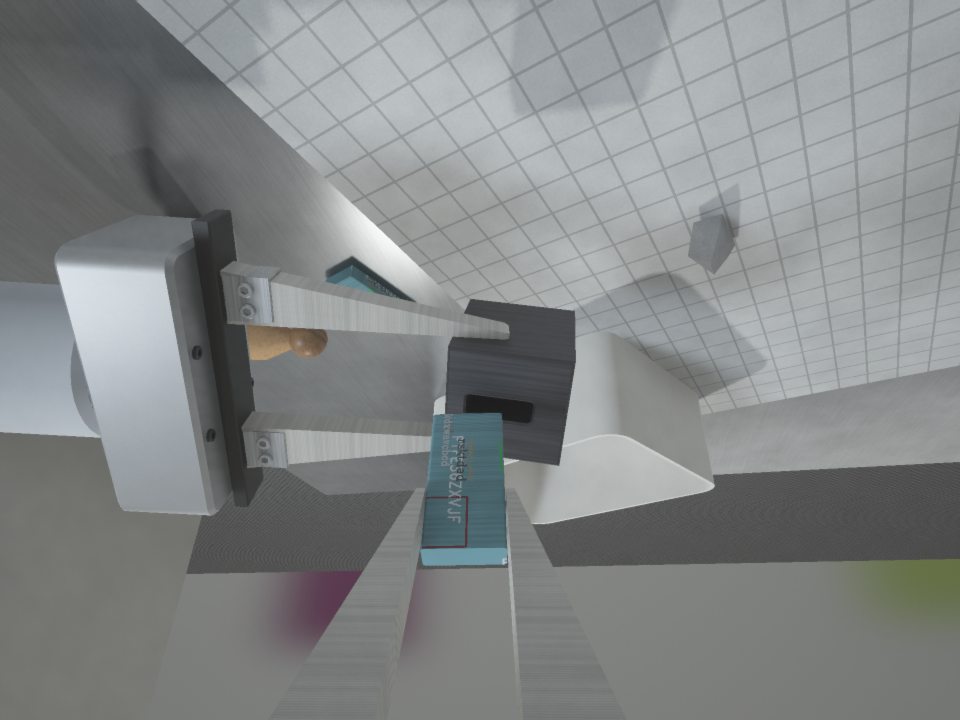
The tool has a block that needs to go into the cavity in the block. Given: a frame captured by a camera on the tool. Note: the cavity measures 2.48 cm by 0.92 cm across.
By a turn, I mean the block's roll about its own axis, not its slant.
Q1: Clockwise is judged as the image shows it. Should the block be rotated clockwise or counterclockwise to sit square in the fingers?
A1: clockwise
